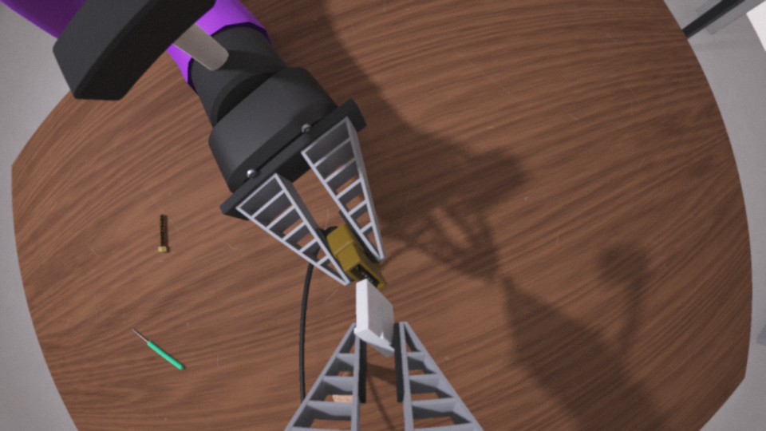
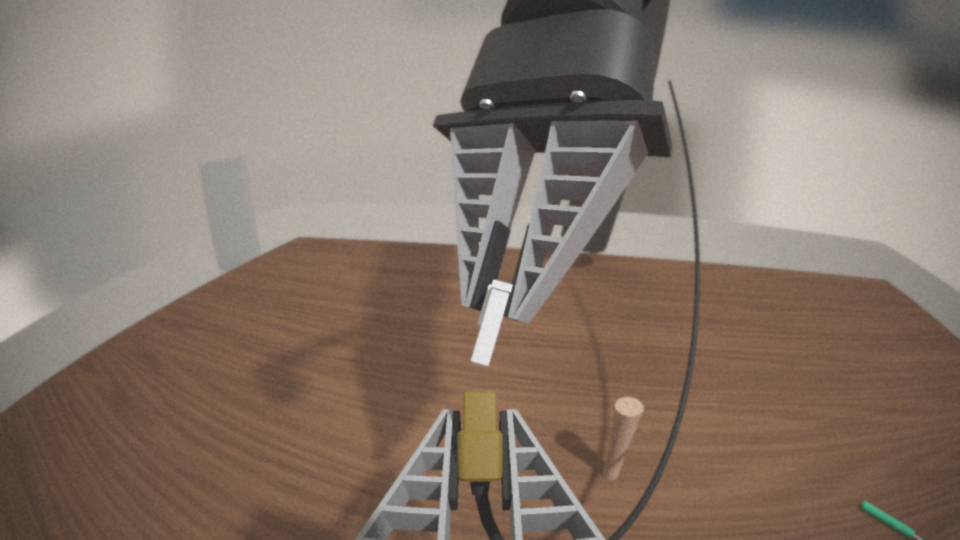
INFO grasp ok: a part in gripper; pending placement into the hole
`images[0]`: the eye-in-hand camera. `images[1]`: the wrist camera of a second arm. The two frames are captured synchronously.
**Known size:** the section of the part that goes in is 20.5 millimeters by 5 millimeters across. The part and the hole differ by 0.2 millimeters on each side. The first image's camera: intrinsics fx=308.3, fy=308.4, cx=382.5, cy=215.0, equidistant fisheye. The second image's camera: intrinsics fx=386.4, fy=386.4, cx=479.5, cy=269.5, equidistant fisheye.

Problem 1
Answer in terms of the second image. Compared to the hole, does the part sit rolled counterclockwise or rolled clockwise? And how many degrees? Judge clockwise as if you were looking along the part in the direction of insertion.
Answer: 0 degrees

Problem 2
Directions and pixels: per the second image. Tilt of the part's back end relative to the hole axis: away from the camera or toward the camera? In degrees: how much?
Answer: toward, 9 degrees

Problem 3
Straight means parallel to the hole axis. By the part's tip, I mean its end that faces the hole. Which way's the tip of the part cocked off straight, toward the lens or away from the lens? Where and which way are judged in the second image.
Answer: Away

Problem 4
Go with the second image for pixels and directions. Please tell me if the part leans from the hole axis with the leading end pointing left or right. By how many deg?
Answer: left, 16 degrees

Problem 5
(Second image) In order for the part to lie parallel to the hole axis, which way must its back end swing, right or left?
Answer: left

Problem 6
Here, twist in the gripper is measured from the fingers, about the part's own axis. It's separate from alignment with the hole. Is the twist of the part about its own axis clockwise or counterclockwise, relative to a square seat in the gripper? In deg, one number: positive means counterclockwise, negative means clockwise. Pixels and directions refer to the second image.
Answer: +30

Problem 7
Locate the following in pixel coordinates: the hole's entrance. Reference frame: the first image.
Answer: x=367, y=278

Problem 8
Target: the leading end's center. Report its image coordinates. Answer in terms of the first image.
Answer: x=375, y=294

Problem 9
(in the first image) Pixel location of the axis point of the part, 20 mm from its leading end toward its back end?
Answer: x=377, y=336

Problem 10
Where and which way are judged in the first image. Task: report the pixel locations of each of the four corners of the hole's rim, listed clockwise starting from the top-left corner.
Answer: x=348, y=271, x=359, y=263, x=384, y=285, x=374, y=292

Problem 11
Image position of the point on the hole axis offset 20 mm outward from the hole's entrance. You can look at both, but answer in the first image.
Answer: x=385, y=313

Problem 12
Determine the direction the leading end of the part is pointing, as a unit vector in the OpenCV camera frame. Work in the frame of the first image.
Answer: [-0.06, -0.59, 0.81]

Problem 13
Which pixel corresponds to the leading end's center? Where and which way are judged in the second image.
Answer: x=480, y=363

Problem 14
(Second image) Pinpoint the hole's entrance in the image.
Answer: x=479, y=394

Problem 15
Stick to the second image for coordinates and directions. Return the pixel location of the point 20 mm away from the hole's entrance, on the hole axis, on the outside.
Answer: x=479, y=328

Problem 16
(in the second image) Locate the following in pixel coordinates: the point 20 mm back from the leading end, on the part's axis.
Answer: x=498, y=300

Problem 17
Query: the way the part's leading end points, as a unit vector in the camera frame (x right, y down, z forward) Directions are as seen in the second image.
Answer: [-0.28, 0.94, -0.21]

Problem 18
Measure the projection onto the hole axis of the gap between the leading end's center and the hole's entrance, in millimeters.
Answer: 9.3 mm

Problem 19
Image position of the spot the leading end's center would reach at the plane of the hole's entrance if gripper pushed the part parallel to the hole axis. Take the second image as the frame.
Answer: x=480, y=394

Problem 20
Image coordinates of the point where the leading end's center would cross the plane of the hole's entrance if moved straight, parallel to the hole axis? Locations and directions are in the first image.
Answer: x=367, y=278

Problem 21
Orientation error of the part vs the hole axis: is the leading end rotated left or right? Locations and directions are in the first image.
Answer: right

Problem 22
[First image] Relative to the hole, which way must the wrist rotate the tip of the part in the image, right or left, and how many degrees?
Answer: Left, 18 degrees
